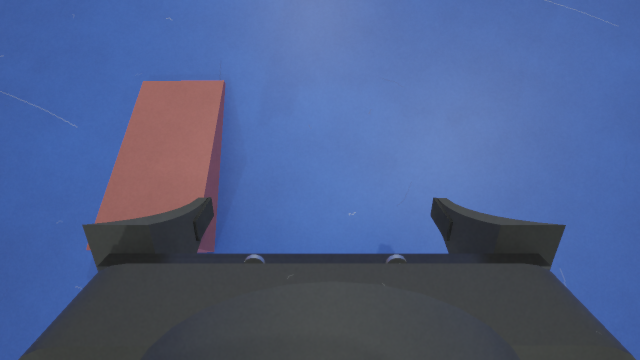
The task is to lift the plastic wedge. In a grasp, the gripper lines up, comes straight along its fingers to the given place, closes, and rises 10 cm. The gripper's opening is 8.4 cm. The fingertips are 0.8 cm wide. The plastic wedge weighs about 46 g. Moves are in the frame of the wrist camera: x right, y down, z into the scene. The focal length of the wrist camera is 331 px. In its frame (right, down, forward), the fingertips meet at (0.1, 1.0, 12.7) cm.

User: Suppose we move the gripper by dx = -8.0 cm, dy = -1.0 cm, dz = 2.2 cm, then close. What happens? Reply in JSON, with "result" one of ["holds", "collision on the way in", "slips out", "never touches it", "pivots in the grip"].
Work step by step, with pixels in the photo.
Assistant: Open fingertips: (50, 179) and (238, 179)
Their height above the table: 1.1 cm
Way in: clear.
The fingers overlap it by 1.6 cm from their tips.
Width at the pads: 4.2 cm
Once gripped, the pads press on it head-on.
Weight: about 46 g
Center of mass: (167, 179)
The pads can hold that.
Answer: {"result": "holds"}

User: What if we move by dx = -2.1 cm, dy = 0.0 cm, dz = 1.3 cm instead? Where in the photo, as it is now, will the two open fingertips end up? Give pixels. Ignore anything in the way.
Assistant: (174, 203) and (371, 204)
